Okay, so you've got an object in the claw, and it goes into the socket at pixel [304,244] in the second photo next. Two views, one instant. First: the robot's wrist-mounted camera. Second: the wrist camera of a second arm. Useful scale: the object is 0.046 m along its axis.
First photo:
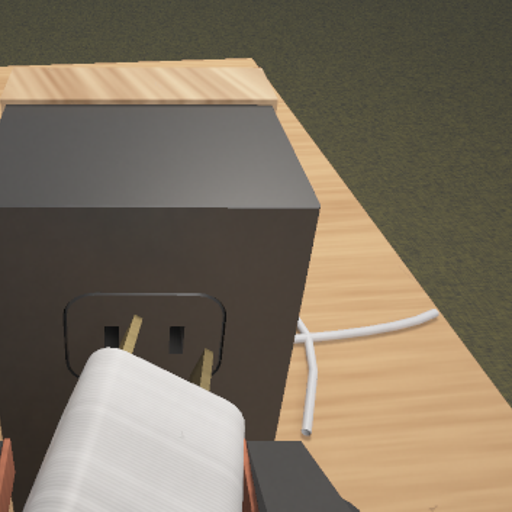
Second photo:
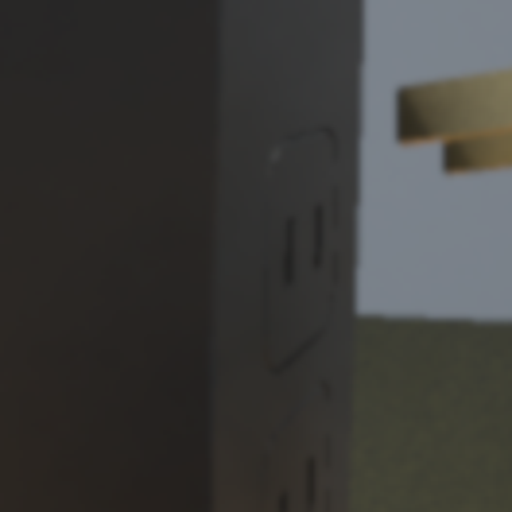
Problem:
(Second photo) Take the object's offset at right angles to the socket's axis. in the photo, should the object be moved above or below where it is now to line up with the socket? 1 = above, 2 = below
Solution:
2
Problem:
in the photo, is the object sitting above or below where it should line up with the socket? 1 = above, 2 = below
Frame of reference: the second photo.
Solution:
1
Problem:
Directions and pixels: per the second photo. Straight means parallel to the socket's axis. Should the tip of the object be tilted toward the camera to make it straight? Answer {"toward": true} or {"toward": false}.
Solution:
{"toward": true}
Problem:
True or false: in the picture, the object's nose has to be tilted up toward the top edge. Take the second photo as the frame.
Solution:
True
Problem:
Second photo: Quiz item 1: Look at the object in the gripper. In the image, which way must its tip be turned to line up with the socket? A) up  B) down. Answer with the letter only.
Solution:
A
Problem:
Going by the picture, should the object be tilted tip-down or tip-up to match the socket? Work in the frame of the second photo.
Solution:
tip-up
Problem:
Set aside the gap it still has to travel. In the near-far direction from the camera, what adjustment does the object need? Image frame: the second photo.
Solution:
Move it nearer the camera.
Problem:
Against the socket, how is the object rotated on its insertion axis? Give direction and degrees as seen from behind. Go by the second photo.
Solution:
Clockwise 20°
